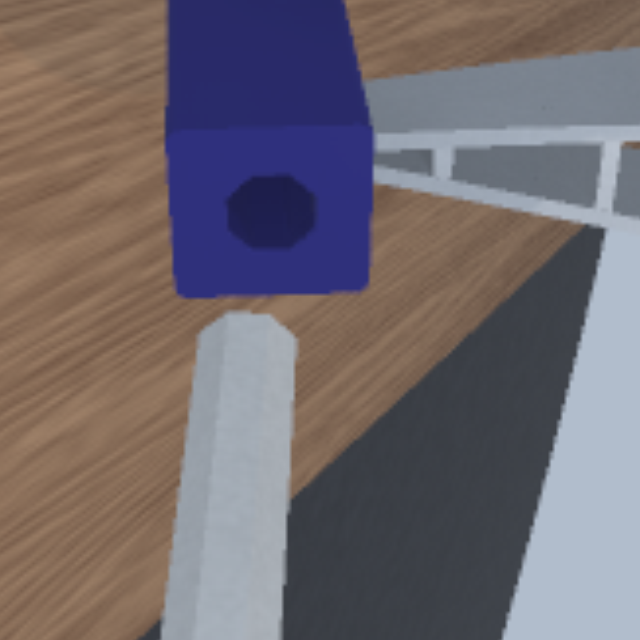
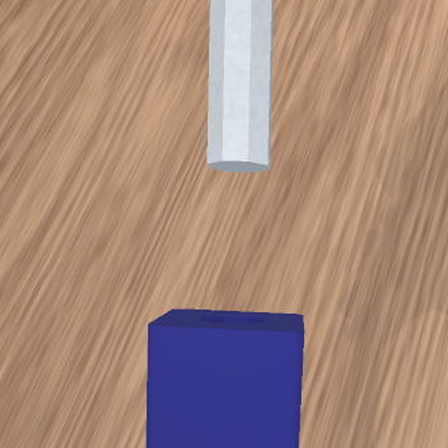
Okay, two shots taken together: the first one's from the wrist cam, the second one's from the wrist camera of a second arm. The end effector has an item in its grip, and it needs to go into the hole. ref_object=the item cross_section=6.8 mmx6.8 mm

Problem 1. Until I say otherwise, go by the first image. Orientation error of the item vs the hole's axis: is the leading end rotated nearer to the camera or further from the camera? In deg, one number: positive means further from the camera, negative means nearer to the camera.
-1

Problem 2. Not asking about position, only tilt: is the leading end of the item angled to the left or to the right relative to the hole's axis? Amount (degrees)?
5° right

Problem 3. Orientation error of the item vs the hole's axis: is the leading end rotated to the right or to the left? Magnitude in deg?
5° right

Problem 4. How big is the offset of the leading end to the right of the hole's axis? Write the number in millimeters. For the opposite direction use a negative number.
-2.5
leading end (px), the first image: (247, 350)
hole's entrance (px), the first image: (271, 214)
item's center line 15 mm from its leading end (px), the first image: (233, 503)
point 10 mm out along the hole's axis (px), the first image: (277, 288)
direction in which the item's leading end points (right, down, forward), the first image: [0.09, -0.69, 0.71]
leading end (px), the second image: (238, 166)
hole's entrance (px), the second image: (232, 319)
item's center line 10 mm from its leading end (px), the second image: (240, 77)
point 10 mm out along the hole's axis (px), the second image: (235, 230)
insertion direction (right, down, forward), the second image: [-0.05, 0.99, 0.14]
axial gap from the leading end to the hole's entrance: 17.1 mm
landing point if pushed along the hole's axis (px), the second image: (233, 316)
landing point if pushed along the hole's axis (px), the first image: (239, 216)
